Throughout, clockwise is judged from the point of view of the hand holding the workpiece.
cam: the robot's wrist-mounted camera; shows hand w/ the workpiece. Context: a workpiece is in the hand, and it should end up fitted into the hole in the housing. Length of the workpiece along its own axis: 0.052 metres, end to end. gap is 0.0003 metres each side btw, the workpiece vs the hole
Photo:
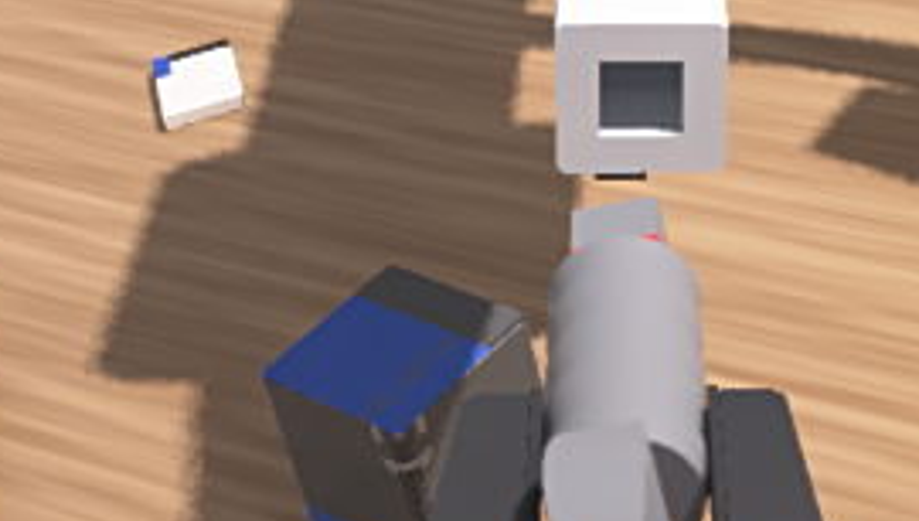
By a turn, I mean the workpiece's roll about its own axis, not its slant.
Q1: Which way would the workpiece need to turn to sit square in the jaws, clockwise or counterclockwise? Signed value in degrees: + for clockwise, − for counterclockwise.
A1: 12
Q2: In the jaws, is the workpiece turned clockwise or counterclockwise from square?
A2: counterclockwise
